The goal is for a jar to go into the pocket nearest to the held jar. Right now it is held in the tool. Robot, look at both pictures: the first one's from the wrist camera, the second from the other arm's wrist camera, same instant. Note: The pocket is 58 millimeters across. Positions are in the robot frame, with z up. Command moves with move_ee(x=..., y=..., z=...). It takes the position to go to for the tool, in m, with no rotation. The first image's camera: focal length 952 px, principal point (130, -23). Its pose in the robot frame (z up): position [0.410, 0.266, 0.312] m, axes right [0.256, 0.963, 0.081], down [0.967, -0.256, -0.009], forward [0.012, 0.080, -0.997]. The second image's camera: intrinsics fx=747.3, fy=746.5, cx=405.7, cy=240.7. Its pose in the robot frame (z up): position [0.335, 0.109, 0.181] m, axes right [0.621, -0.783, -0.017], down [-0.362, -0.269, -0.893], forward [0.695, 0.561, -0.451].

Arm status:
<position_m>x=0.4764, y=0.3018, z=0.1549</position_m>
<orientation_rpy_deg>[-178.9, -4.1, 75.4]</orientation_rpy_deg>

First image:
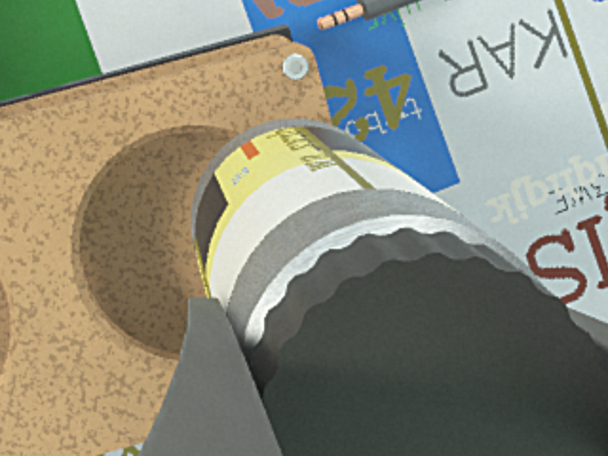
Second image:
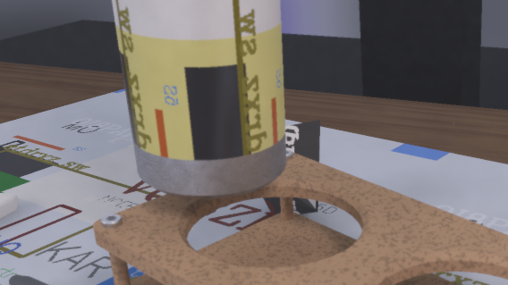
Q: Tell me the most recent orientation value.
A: [-178.9, -4.1, 75.4]
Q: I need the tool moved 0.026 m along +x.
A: move_ee(x=0.5024, y=0.3018, z=0.1549)
